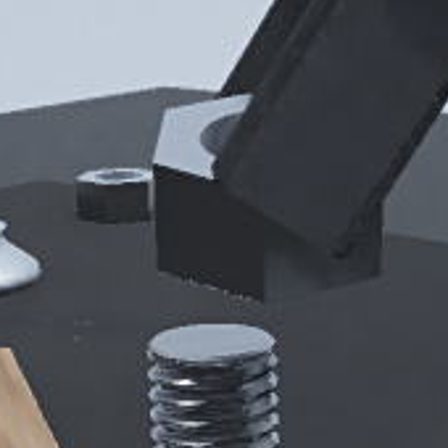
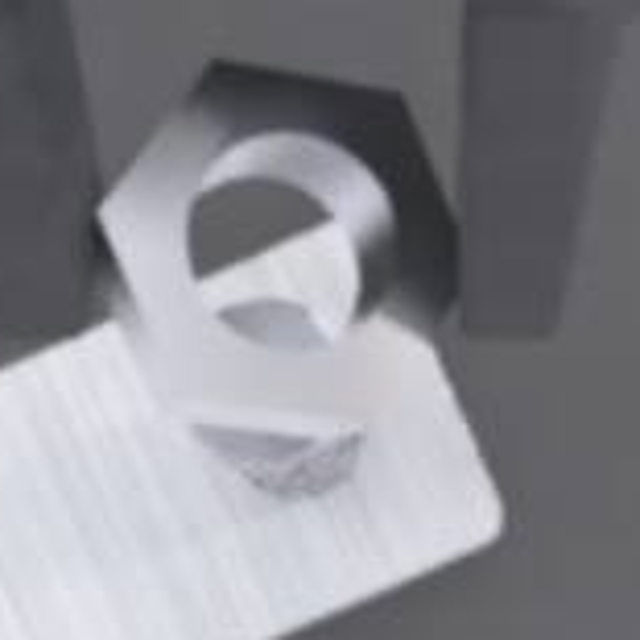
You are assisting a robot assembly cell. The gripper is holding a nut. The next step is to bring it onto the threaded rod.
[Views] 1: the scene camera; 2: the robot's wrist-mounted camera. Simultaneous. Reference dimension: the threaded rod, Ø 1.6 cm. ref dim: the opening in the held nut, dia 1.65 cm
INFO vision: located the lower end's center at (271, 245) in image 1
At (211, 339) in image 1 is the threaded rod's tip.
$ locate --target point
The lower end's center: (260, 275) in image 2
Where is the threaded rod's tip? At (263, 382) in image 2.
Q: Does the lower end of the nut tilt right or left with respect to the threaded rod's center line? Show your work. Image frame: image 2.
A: Lower end at (260, 275)
10 mm back along its center line: (283, 252)
If it were straight, that would be at (251, 252)
The difference has a component of 31.9 px right
At about 12.78 px/mm, that's 31.9 / 12.78 = 2.5 mm
Its tail end leans asin(2.5 / 10) = 14° that way, so its lower end points left
Answer: Left
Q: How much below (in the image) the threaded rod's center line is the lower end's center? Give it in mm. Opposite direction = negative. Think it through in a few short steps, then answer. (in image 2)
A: Lower end at (260, 275), threaded rod at (263, 382)
Gap along the axis ≈ 11.4 mm
Pushed straight on, it lands at (270, 297)
Its miss has a component of 84.4 px up in the image
Scale that way ≈ 11.29 px/mm
Offset = 84.4 / 11.29 = 7.5 mm
Answer: -7.5
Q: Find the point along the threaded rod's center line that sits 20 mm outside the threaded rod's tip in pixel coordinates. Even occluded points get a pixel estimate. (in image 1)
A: (205, 173)
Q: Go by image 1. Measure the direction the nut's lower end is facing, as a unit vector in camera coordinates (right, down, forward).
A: [0.00, 0.81, 0.59]
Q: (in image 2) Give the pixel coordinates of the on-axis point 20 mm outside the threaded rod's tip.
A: (245, 352)
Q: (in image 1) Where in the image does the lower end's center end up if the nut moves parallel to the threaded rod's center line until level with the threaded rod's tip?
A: (273, 338)
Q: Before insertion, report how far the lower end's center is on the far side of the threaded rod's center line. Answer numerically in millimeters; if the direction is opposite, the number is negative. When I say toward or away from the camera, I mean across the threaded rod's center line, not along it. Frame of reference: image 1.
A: -0.3
